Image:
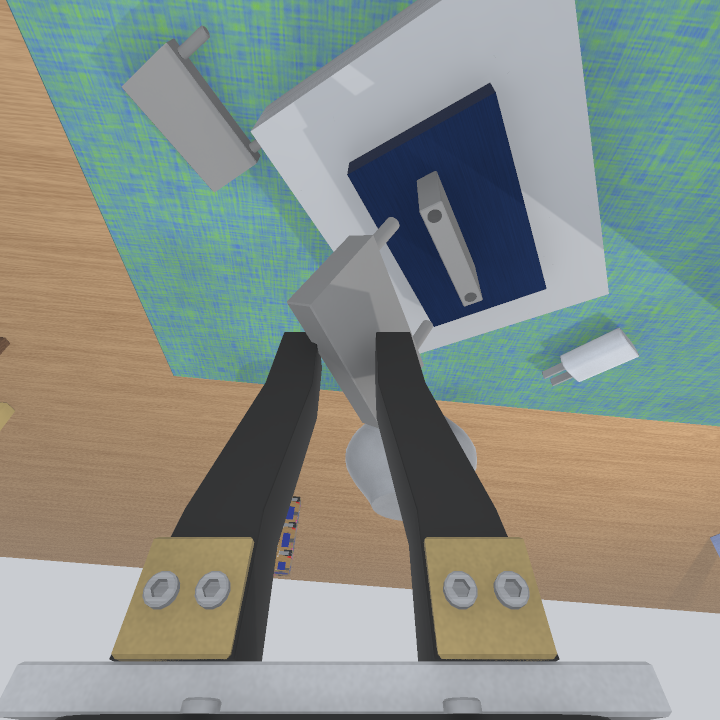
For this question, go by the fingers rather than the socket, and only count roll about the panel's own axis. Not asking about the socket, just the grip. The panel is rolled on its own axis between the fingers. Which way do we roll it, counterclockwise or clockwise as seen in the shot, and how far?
Clockwise, 25°
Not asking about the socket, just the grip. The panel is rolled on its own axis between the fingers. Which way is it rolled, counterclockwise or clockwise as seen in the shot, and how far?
Counterclockwise, 25°
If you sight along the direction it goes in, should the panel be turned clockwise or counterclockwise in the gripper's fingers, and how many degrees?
Clockwise, 25 degrees
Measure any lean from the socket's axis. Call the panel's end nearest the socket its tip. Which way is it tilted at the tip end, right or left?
right
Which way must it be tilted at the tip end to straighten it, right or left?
left
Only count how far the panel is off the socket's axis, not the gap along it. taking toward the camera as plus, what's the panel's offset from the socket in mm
+13 mm
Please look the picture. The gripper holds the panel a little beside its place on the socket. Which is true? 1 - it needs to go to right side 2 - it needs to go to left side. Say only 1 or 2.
1
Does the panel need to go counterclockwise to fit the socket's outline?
Yes
